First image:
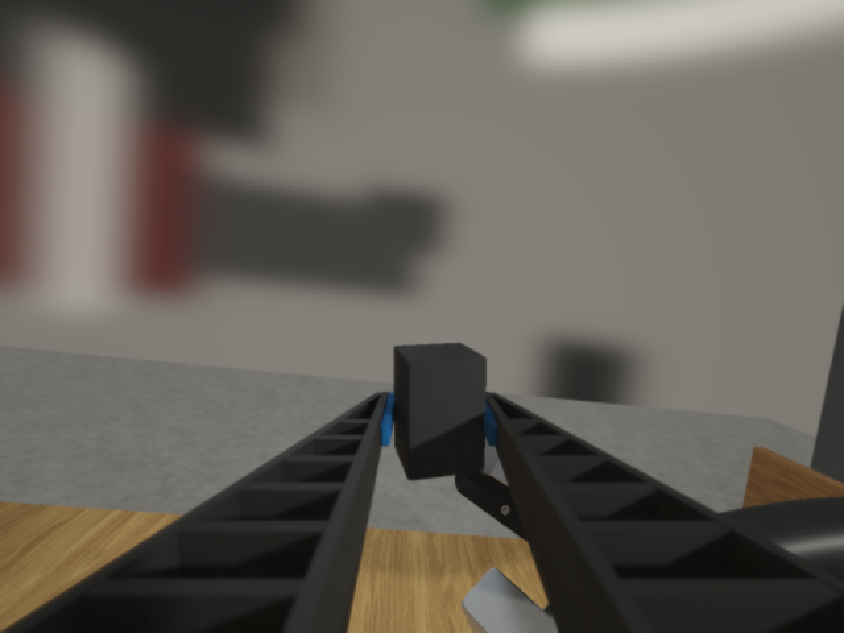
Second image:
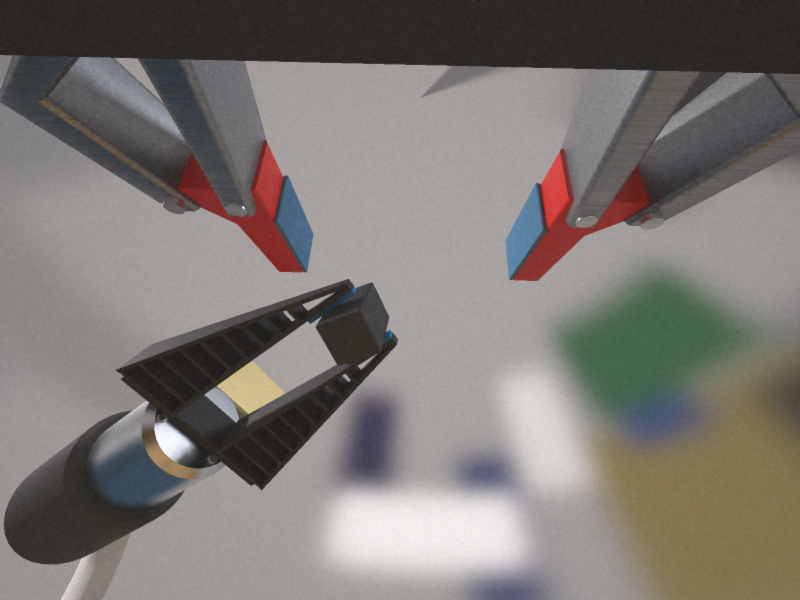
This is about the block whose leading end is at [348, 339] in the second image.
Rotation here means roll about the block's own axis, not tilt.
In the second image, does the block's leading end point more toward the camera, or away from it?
toward

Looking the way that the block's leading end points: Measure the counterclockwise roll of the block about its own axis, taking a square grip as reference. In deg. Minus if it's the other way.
14
